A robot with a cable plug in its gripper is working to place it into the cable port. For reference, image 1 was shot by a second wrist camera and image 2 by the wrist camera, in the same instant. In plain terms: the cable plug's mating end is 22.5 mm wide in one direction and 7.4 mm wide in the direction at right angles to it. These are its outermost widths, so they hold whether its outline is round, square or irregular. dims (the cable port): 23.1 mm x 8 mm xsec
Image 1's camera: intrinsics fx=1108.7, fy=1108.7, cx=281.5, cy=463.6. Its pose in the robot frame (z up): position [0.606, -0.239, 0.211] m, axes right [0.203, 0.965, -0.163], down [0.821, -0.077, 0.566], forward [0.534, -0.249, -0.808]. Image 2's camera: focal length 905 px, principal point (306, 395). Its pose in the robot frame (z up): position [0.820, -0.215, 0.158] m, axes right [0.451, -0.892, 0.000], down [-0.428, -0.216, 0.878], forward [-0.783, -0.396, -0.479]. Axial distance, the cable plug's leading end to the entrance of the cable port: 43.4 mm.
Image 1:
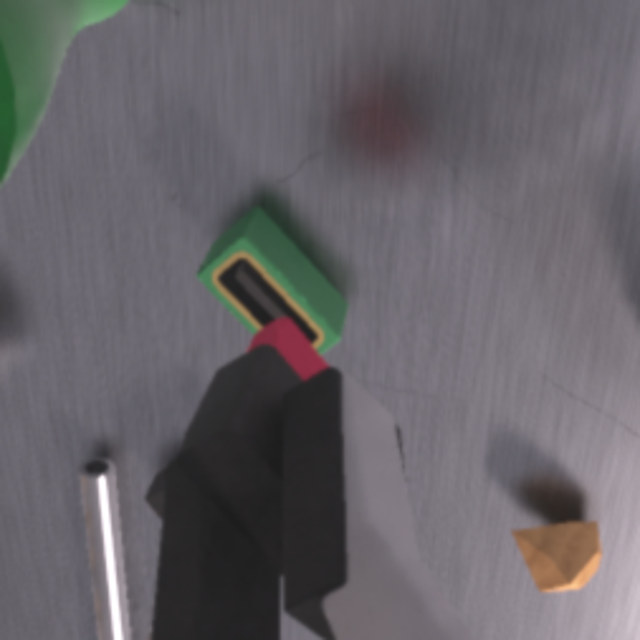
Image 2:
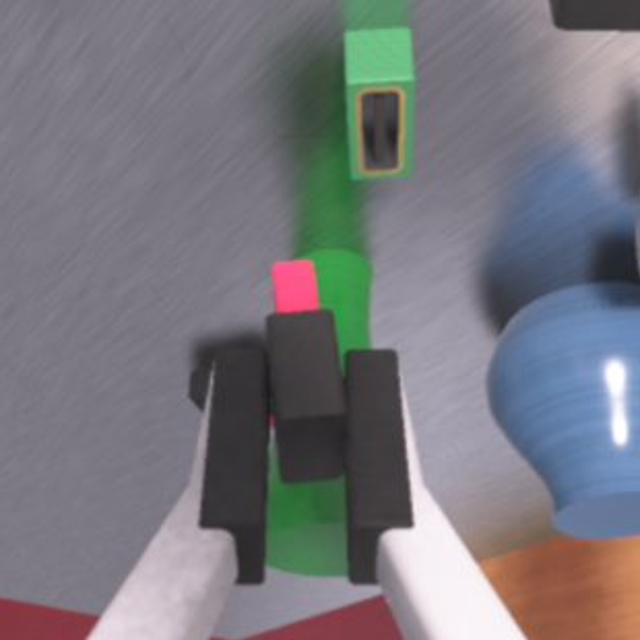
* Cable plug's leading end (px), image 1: (312, 375)
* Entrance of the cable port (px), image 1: (268, 307)
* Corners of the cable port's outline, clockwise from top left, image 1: (214, 277), (242, 254), (321, 337), (292, 358)
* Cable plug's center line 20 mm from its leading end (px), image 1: (283, 451)
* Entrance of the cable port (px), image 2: (380, 132)
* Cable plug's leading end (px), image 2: (293, 297)
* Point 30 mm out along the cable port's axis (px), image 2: (386, 244)
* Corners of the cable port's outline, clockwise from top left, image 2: (360, 92), (399, 90), (398, 169), (363, 171)
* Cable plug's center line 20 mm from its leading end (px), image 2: (304, 387)
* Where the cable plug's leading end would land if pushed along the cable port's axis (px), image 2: (294, 130)
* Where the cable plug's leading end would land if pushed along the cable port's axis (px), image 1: (344, 262)

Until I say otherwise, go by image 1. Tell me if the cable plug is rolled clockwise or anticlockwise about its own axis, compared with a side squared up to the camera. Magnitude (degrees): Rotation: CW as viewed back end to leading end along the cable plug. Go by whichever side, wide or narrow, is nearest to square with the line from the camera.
34° clockwise

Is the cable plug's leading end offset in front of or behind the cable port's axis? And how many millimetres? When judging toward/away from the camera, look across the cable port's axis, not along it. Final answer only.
14.6 mm in front

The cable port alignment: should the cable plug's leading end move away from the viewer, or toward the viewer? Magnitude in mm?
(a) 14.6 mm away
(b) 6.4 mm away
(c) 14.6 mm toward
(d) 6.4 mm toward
a

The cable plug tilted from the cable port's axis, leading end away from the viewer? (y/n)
No

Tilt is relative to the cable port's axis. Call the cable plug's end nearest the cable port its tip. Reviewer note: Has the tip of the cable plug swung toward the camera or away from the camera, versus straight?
The tip has swung 5° toward the camera.

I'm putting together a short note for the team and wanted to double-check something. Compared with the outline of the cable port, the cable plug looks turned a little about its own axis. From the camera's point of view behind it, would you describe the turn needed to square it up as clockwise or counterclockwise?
Counterclockwise

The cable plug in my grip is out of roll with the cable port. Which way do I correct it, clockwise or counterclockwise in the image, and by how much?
Counterclockwise, by 4°.

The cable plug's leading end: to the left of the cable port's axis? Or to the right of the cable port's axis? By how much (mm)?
11.3 mm right

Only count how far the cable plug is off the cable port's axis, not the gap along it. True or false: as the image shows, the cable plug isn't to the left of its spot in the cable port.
True

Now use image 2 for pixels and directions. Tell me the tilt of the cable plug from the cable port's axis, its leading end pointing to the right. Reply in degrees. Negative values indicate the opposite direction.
-6
